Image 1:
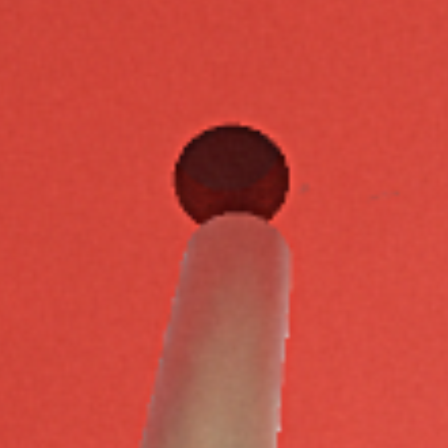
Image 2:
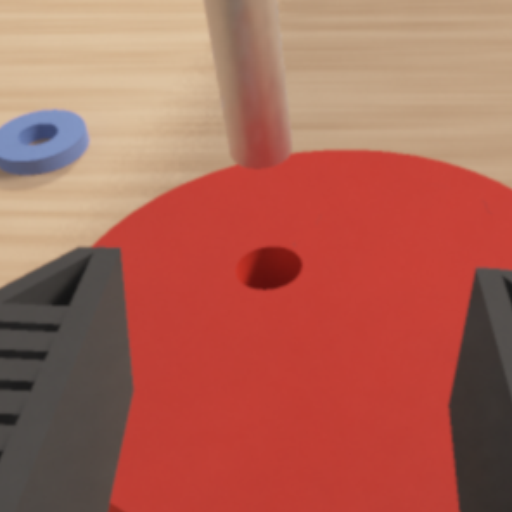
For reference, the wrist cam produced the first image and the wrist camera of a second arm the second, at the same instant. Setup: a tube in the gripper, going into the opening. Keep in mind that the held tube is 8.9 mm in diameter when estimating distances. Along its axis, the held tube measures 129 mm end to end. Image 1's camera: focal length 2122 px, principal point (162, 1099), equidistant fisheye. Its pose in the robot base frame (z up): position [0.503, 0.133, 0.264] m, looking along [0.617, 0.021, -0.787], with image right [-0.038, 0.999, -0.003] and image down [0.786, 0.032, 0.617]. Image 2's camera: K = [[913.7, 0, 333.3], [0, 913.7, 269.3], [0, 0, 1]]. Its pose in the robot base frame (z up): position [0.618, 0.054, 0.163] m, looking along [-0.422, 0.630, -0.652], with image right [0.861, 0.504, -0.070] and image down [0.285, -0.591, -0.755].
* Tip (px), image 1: (237, 264)
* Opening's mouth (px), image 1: (231, 179)
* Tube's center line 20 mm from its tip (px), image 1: (223, 350)
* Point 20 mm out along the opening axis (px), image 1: (238, 233)
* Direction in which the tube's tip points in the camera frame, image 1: [0.08, -0.66, 0.75]
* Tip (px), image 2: (261, 148)
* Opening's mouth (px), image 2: (268, 267)
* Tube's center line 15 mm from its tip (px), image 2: (248, 57)
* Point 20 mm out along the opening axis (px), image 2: (252, 161)
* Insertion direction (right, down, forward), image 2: [0.07, 0.75, 0.65]
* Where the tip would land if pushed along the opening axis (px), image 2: (278, 271)
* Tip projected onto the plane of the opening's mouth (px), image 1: (230, 199)
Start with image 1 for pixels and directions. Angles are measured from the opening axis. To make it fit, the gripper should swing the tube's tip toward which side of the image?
Left
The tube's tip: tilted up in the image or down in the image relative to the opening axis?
Up
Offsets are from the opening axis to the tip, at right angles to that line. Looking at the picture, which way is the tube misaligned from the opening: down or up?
Down
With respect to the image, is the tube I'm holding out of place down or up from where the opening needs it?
down
